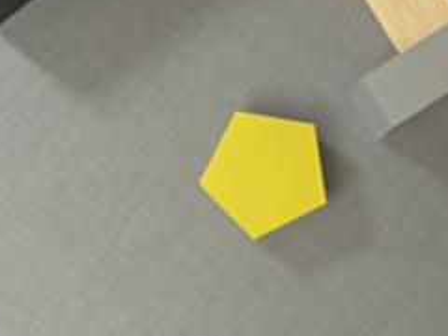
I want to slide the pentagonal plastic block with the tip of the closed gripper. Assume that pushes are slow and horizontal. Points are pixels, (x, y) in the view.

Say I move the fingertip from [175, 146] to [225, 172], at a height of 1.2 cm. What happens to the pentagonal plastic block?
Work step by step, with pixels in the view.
In the view, it goes mostly right.
The center of mass is at [265, 174].
The push's line passes below the center of mass.
Pushing right, below the center of mass, turns it counterclockwise.
Answer: It slides, and turns counterclockwise by about 15° (seen from above).
